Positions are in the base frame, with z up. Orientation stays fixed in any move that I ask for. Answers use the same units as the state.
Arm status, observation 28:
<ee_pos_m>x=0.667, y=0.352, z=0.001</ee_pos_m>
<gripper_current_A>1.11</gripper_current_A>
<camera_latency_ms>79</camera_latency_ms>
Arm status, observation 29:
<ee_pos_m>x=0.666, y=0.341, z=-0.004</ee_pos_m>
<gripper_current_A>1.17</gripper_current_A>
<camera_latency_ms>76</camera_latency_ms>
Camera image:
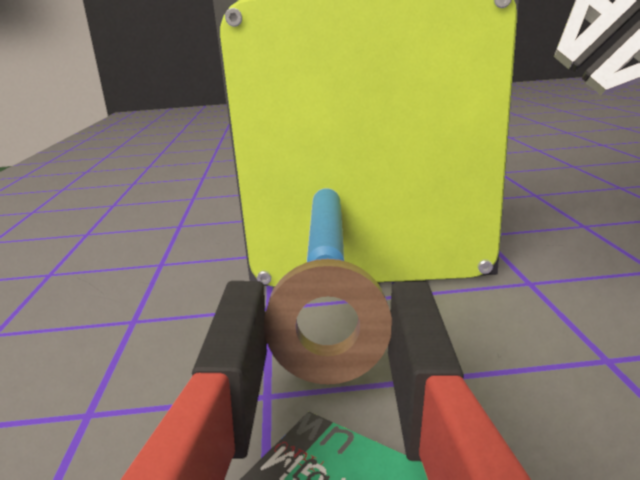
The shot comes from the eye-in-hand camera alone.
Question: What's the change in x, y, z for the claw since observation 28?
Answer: x=-0.001, y=-0.011, z=-0.005
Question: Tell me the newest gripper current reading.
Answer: 1.17 A
